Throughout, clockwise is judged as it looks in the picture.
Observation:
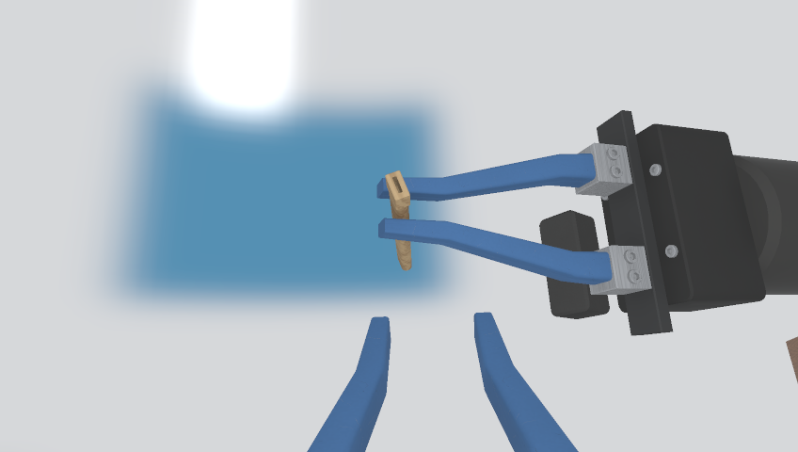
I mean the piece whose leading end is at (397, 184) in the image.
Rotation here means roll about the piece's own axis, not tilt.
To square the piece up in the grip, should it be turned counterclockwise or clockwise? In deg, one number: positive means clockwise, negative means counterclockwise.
18

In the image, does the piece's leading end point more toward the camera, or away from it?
toward
